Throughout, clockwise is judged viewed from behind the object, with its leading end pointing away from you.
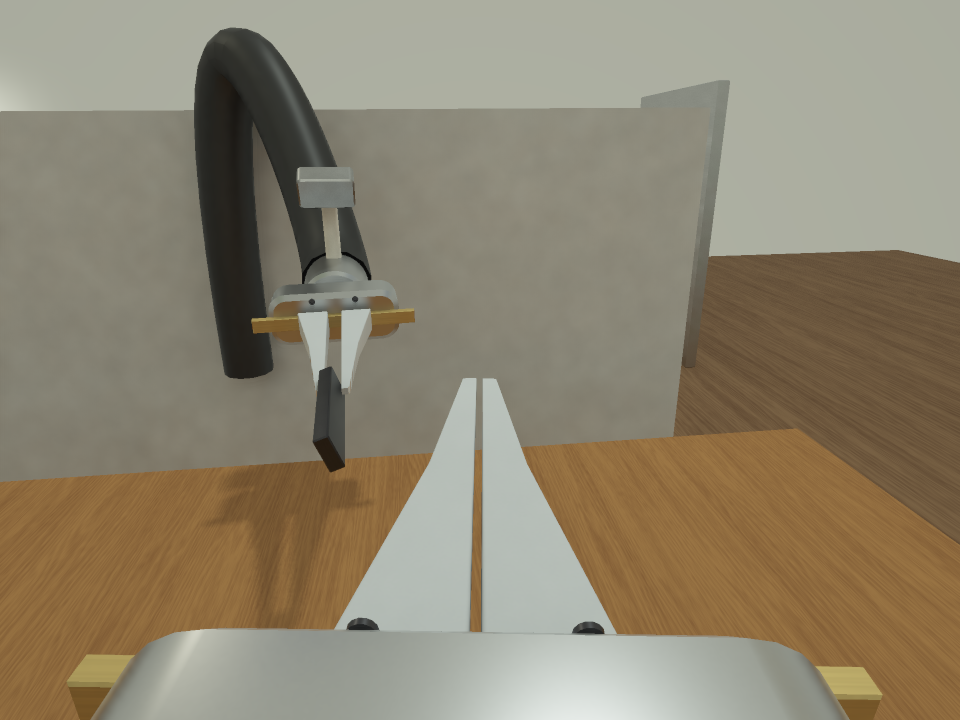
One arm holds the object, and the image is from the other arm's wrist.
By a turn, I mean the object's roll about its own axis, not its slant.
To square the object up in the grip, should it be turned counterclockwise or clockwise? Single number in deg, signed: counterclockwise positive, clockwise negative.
+18.7

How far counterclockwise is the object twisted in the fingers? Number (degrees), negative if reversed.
-18.7
